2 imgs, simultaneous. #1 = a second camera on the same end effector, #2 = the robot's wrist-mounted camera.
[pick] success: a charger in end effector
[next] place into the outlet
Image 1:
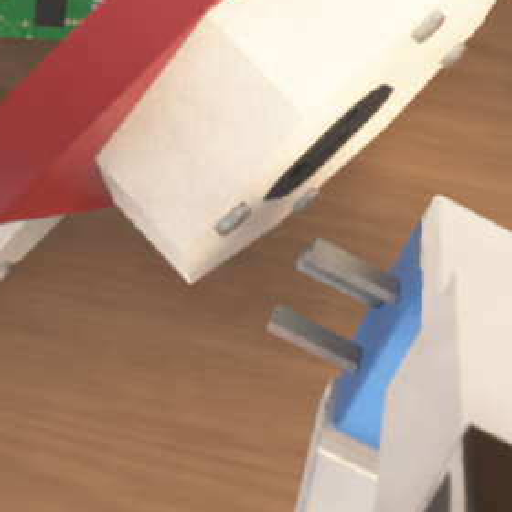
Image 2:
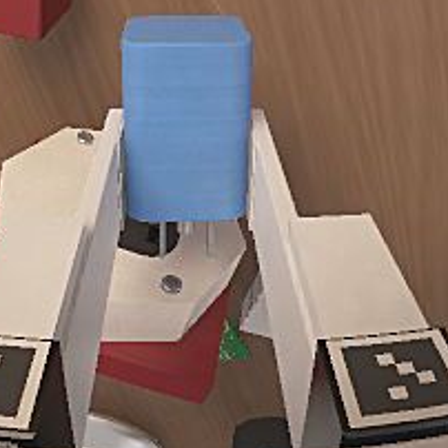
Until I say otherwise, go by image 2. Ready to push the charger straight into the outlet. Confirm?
No. Swing the charger's back end 18° to the right and 11° toward the viewer, pivoting on its tip. Roll it 10° clockwise, as seen from its back end. Shift the charger 16 mm to the left and 16 mm away from the viewer. Then guide it straight in.
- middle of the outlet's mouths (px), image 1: (331, 143)
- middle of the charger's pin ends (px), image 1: (295, 269)
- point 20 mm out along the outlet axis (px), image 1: (411, 227)
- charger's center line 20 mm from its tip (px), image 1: (409, 326)
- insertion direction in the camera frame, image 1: [-0.70, -0.71, 0.09]
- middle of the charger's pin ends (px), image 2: (185, 242)
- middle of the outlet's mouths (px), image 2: (137, 216)
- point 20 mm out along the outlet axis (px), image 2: (152, 168)
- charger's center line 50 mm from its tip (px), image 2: (186, 70)
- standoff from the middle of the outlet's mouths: 12 mm
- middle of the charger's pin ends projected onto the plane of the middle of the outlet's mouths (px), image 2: (174, 270)
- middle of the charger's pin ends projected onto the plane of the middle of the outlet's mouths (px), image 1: (241, 211)
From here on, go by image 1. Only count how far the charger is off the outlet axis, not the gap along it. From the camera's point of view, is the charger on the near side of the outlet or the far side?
The near side.
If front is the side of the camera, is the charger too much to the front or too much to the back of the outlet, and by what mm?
Too much to the front, 14 mm.
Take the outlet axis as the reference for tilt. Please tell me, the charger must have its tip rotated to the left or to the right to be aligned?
To the right.
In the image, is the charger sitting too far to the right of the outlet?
No
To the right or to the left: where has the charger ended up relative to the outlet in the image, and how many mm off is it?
To the left, 18 mm
